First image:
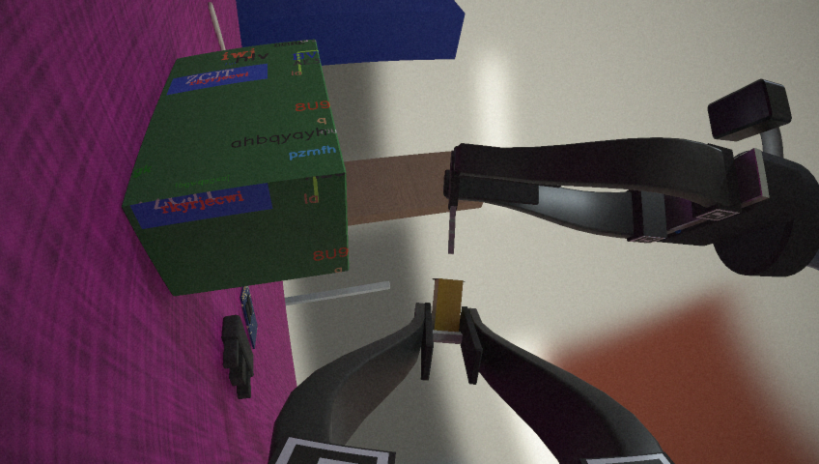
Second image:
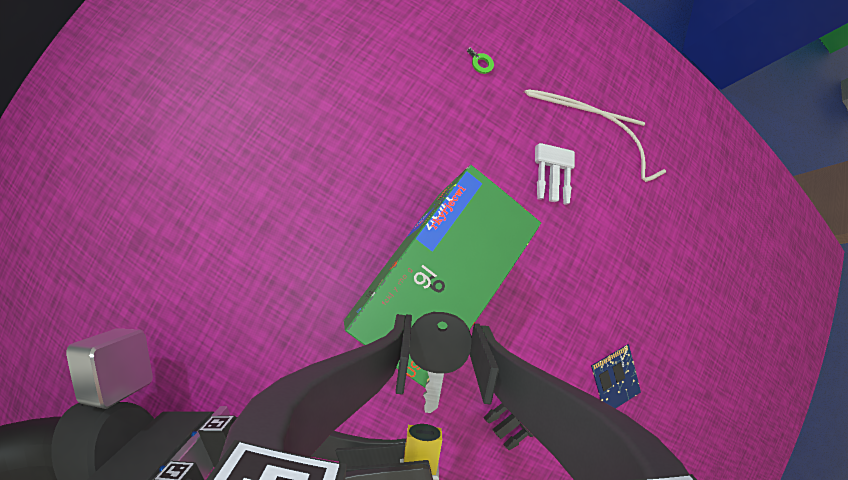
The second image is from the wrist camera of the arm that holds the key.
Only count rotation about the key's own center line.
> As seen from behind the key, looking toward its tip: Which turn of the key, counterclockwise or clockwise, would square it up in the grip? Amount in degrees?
6 deg counterclockwise
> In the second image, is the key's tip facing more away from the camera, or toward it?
Away
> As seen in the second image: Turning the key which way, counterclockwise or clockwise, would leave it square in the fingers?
Counterclockwise
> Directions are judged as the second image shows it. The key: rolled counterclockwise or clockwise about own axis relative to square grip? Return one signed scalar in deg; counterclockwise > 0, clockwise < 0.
-6
